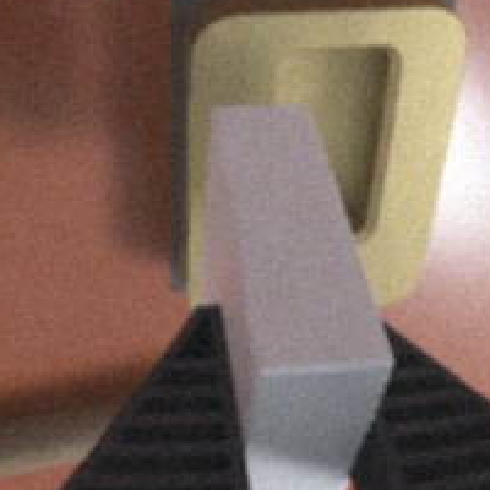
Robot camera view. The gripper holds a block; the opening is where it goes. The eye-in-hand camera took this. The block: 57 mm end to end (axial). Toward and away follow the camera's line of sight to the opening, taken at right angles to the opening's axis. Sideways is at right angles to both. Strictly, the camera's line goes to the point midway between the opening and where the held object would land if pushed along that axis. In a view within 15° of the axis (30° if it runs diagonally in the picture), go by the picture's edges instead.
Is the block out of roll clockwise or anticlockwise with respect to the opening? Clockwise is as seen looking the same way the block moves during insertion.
clockwise
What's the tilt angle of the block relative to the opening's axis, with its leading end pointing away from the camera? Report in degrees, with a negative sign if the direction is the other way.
-2
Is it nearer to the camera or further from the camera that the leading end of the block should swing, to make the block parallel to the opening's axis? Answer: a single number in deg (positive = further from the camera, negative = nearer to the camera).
+2
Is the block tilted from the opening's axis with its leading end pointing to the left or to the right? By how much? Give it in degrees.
right, 1°
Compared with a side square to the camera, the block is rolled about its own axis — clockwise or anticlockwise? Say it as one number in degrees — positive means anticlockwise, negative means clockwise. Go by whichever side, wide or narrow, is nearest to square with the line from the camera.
-14
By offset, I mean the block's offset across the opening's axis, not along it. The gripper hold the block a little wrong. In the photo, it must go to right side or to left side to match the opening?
Right side
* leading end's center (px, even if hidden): (250, 198)
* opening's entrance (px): (332, 157)
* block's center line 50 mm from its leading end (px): (293, 423)
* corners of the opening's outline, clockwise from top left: (289, 57), (395, 51), (366, 239), (273, 247)
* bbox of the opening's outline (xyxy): [273, 51, 395, 247]
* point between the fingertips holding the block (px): (271, 329)
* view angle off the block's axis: 41°
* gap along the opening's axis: 11.8 mm
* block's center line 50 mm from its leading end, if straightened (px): (297, 414)
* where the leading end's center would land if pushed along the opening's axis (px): (241, 161)
